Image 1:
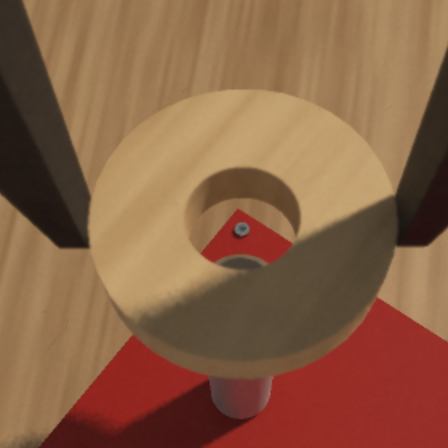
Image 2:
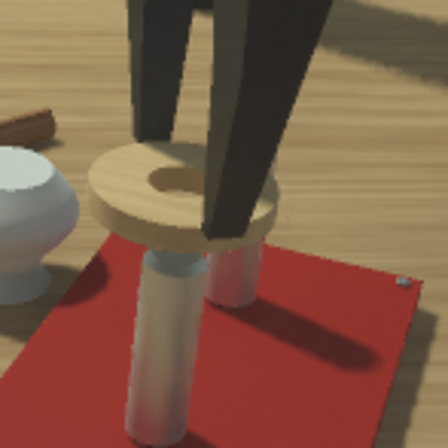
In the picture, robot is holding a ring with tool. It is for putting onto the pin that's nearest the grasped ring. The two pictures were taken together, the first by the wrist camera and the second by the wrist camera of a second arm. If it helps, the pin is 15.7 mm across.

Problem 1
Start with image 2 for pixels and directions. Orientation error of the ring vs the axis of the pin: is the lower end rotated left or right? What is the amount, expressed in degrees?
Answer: 0°
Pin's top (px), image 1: (240, 287)
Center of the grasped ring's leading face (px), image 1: (242, 245)
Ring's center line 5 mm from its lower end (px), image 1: (242, 224)
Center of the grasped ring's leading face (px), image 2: (180, 207)
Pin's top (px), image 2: (176, 253)
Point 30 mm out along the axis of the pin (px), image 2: (190, 137)
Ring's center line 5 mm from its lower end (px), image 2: (183, 188)
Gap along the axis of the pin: 12 mm
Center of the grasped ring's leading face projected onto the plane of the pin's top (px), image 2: (175, 252)
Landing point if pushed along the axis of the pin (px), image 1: (242, 286)
